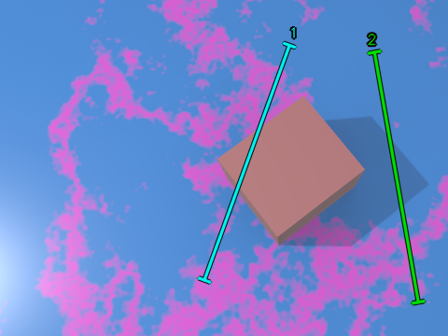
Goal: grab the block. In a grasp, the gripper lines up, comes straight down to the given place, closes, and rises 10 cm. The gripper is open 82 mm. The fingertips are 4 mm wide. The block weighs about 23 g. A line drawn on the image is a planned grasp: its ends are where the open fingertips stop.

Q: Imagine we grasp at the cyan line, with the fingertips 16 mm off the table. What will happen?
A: It slips out as the fingers close.
